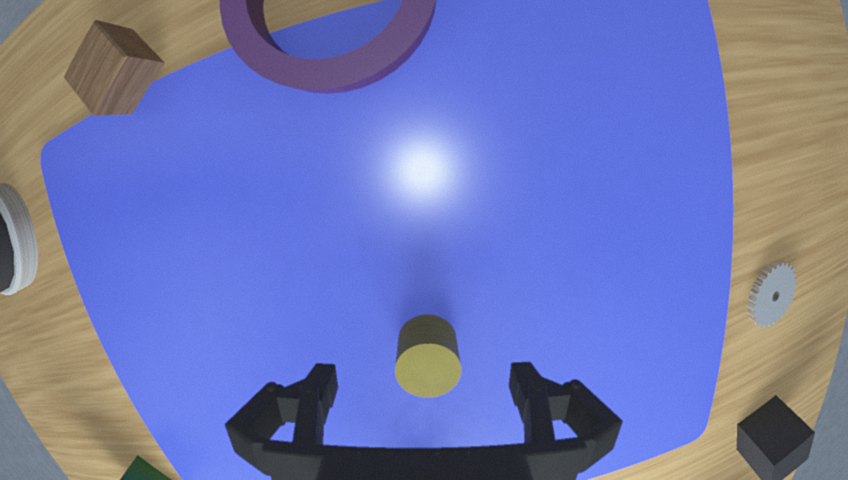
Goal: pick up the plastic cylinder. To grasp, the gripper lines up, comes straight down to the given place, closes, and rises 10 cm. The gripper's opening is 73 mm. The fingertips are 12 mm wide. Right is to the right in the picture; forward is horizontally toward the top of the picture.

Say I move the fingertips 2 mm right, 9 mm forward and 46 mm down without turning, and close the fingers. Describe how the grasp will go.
The fingers miss it, and close on air.
